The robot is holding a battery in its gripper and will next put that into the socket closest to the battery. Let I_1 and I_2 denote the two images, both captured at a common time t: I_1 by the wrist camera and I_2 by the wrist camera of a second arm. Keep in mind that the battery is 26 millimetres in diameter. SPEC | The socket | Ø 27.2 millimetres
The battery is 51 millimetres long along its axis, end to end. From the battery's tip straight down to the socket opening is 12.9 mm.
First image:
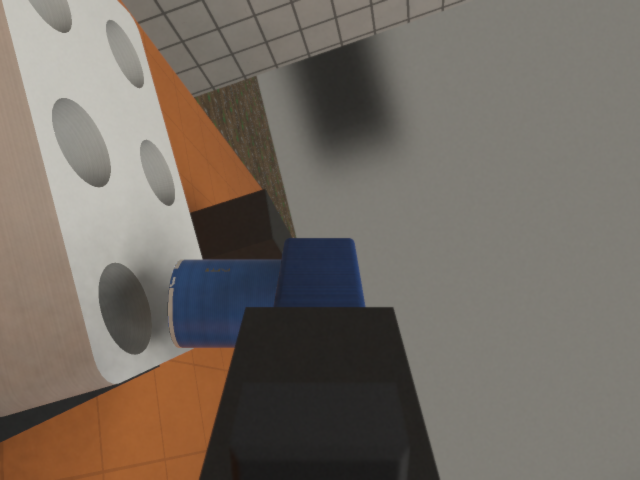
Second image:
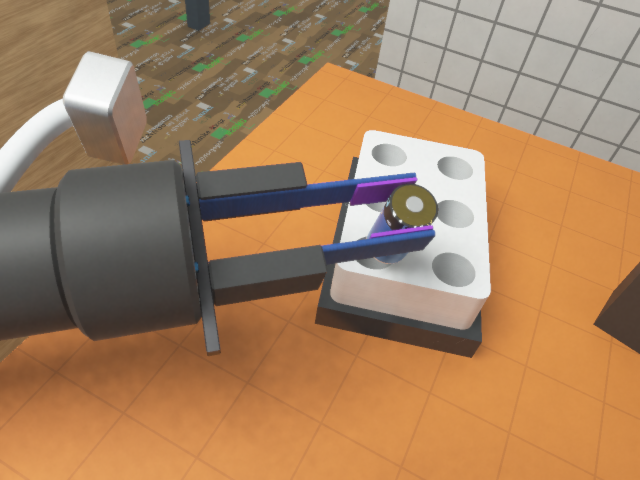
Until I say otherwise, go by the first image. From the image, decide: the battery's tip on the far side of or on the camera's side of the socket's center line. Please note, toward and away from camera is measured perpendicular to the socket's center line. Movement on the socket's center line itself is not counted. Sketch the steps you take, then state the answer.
The first image: leading end at (179, 303), socket at (127, 307)
The second image: leading end at (387, 244), socket at (373, 252)
Let g be the gap along the axis, d the offset away from the first image's camera, and s the offset downward in the first image
s ≈ 3.1 mm
In the first image it looks 14.3 mm out along the axis: 0.88 g + 0.47 d - 0.01 s = 14.3
In the second image it looks 6.5 mm across the axis (right is positive): 0.99 d + 0.12 s = 6.5
Solving: g = 13.0 mm, d = 6.2 mm
Final answer: far side
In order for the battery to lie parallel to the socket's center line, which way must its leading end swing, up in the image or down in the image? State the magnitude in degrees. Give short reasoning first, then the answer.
Leading end at (179, 303)
20 mm back along its center line: (247, 303)
If it were straight, that would be at (242, 284)
The difference has a component of 19.7 px down in the image
At about 3.39 px/mm, that's 19.7 / 3.39 = 5.8 mm
Its rear end leans asin(5.8 / 20) = 17° that way, so its leading end points up in the image
Final answer: down, 17°
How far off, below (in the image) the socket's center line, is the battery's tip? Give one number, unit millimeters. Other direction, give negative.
3.1
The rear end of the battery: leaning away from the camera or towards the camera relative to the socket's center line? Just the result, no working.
away
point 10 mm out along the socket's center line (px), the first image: (159, 298)
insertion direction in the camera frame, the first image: [-0.95, 0.29, 0.10]
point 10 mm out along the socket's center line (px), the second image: (376, 241)
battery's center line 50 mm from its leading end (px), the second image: (414, 205)
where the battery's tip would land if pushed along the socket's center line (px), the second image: (383, 257)
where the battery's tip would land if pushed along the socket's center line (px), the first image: (140, 315)
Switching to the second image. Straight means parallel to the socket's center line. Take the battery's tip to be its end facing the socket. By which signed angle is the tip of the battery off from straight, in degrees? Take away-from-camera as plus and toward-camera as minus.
+16°
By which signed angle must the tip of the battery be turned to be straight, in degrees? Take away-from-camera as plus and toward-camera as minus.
-16°
